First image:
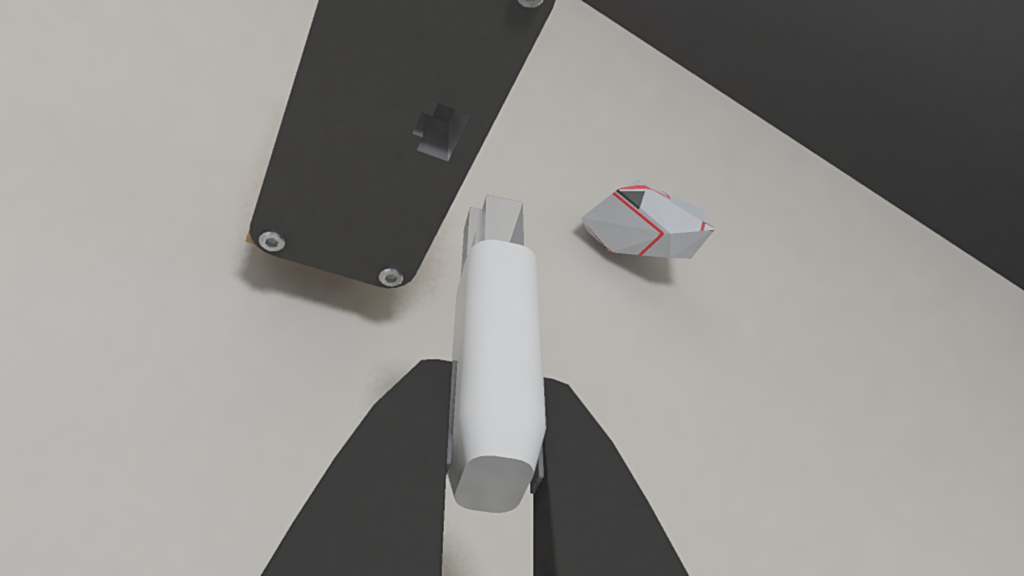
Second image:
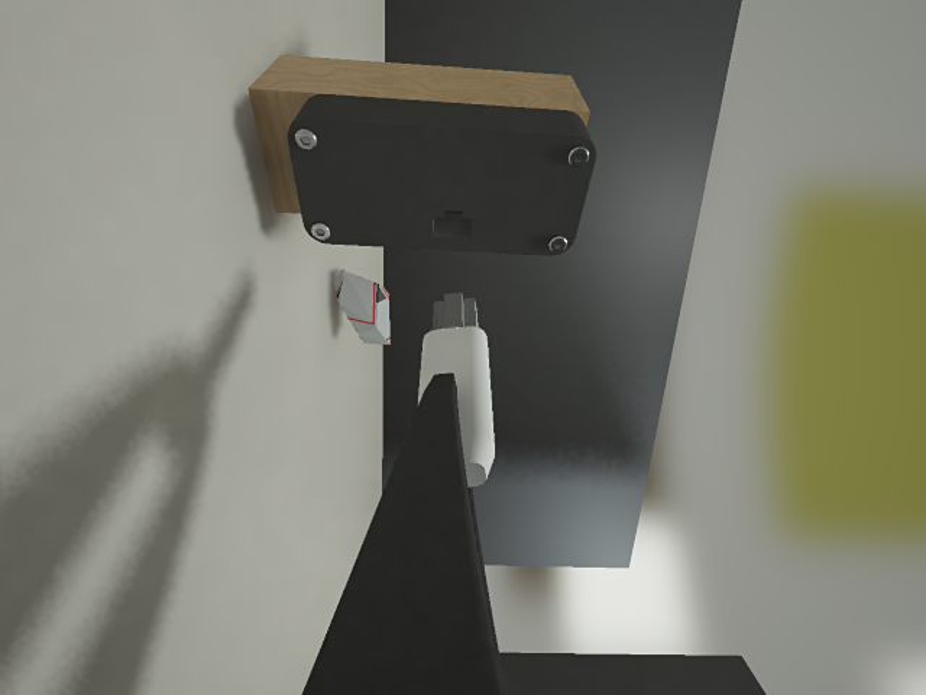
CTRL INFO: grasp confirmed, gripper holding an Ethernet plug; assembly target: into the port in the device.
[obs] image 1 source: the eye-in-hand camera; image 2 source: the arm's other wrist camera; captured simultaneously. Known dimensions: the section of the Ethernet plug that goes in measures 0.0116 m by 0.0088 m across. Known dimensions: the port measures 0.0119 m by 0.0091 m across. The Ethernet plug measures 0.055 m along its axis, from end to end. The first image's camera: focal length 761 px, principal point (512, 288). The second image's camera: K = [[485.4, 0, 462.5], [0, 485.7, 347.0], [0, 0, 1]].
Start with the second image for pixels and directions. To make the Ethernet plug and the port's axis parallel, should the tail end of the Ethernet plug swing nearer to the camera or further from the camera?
further

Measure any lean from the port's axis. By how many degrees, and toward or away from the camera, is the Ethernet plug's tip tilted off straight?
3 degrees, away from the camera.

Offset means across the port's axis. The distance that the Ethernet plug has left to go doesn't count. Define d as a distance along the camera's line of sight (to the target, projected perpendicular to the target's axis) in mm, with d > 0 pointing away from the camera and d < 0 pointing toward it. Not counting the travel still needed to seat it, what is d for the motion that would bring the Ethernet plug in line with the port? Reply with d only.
-10.2

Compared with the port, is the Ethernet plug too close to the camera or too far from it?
Too far

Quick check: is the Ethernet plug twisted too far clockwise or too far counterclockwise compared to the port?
counterclockwise

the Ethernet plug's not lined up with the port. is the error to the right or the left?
to the right
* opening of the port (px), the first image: (443, 132)
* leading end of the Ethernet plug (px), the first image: (496, 223)
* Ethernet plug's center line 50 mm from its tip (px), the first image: (493, 453)
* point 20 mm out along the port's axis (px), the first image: (441, 191)
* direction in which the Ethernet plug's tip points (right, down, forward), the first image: [-0.01, -0.67, 0.74]
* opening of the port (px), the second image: (452, 227)
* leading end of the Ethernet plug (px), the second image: (455, 308)
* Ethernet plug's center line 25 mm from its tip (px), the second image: (455, 370)
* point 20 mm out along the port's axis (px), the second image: (452, 265)
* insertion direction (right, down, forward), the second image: [0.00, -0.70, 0.71]
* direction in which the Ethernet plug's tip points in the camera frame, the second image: [-0.01, -0.67, 0.74]
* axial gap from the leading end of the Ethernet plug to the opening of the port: 26.3 mm
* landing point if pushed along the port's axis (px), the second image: (456, 255)
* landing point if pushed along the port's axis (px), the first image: (492, 143)
